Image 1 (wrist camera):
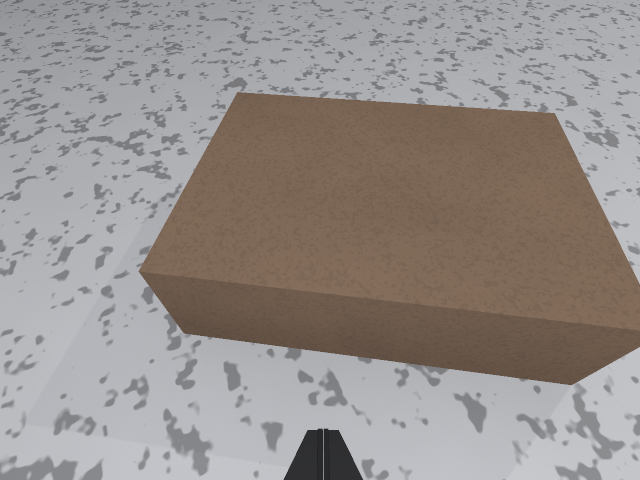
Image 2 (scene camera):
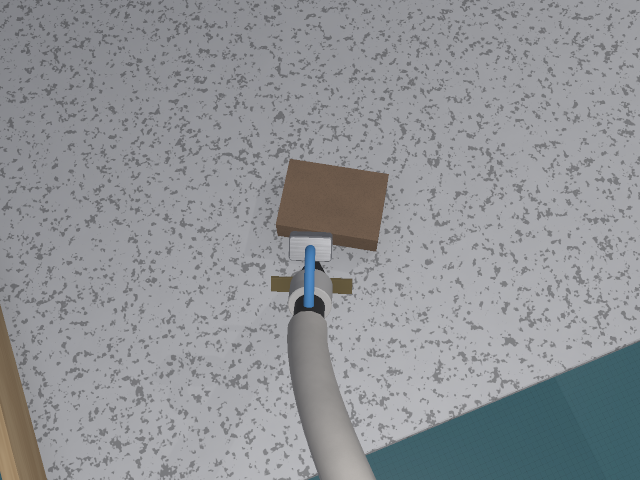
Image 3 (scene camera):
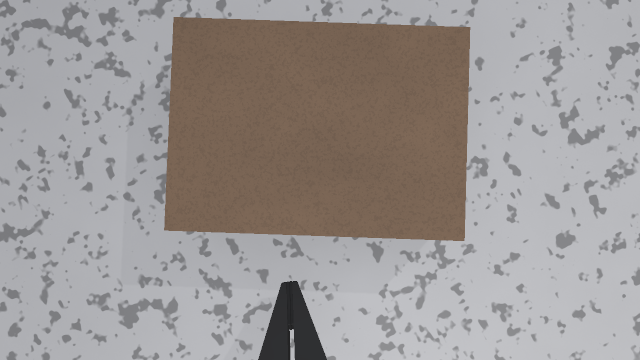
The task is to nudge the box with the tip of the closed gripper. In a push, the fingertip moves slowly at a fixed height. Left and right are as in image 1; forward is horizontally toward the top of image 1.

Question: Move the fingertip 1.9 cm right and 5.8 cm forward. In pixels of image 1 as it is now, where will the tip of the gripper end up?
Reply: (368, 280)

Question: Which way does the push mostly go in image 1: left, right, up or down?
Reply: up

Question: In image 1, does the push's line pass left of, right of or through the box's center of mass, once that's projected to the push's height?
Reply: Through it

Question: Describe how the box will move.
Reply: It slides along with almost no turn.
